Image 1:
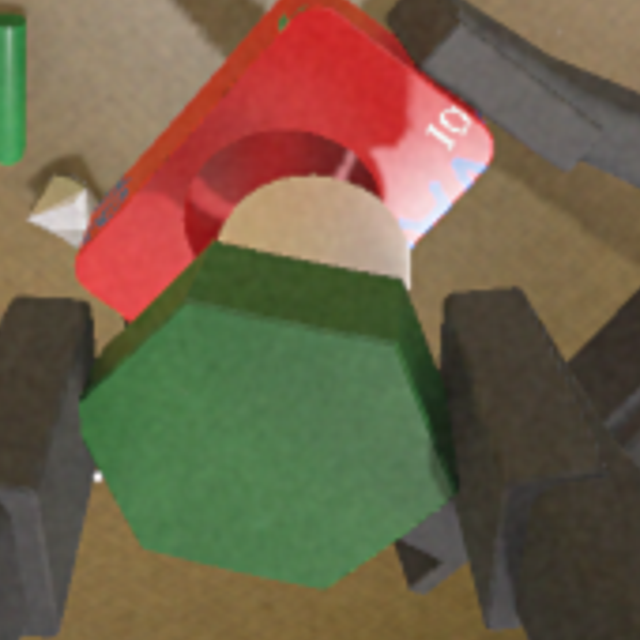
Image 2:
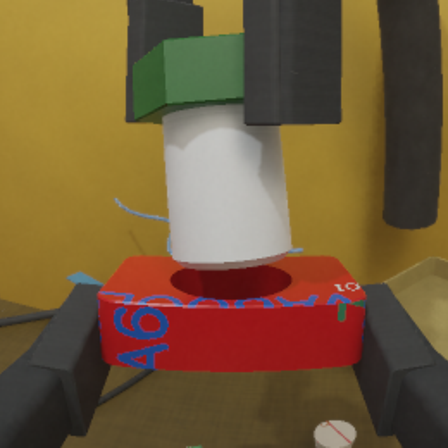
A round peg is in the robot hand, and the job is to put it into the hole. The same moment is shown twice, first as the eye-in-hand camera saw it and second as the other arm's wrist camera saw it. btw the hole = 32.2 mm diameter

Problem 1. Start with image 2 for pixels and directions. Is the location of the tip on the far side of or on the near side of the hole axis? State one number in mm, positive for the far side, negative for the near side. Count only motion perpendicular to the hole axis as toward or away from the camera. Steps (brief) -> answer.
Image 2: tip at [233, 260], hole at [231, 279]
Image 1: tip at [314, 256], hole at [283, 219]
Let g be the gap along the axis, d the offset away from image 2's camera, and s the offset to the right in image 2
s ≈ 0.5 mm
In image 2 it looks 4.7 mm out along the axis: 0.95 g + 0.32 d = 4.7
In image 1 it looks 6.2 mm out along the axis: 0.45 g - 0.61 d - 0.66 s = 6.2
Solving: g = 6.9 mm, d = -5.7 mm
Answer: -5.7

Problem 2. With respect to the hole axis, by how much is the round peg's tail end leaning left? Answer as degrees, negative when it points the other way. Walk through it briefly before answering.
Tip at [233, 260]
50 mm back along its center line: [216, 69]
If it were straight, that would be at [233, 63]
The difference has a component of 17.0 px left
At about 3.89 px/mm, that's 17.0 / 3.89 = 4.4 mm
Its tail end leans asin(4.4 / 50) = 5° that way, so its tip points right
Answer: 5

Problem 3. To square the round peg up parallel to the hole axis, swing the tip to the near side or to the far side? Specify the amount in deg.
far side, 8 degrees
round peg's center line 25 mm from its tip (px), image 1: [293, 337]
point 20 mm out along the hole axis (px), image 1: [286, 279]
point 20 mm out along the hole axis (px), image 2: [231, 207]
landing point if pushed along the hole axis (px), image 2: [232, 285]
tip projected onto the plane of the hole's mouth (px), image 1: [312, 236]
